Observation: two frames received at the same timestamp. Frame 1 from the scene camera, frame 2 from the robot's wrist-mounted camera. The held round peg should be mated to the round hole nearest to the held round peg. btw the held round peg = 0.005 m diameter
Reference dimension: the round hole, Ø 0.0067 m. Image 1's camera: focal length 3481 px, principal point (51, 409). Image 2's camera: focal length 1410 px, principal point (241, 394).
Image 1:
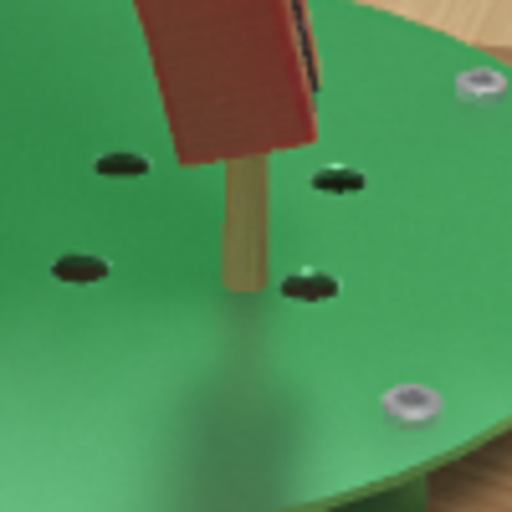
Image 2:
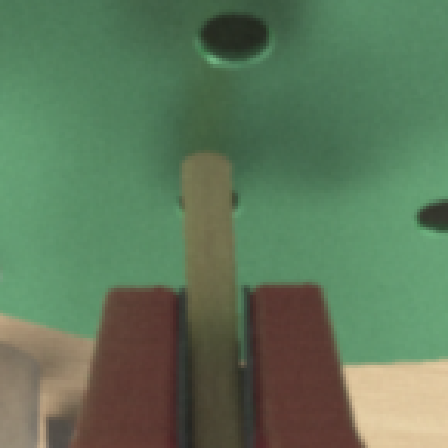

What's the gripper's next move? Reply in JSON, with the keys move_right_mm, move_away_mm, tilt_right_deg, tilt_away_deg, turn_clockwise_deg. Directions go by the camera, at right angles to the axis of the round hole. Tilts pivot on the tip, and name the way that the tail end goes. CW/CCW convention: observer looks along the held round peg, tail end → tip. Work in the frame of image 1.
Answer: {"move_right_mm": 7.1, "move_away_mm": 0.0, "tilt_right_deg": 0, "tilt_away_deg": -2, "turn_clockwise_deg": 0}
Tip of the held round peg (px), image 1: (245, 282)
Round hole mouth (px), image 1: (309, 285)
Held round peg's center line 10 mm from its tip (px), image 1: (246, 202)
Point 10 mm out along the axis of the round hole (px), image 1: (310, 206)
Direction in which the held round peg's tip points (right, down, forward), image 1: [0.02, 0.88, 0.48]
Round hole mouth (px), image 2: (209, 205)
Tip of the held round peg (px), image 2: (205, 167)
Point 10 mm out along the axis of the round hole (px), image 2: (208, 282)
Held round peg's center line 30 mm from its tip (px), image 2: (218, 424)
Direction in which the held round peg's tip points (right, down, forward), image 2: [-0.05, -0.89, 0.46]
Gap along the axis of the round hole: 0 mm
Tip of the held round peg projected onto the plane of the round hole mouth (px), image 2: (205, 165)
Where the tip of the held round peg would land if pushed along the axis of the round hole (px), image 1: (245, 284)
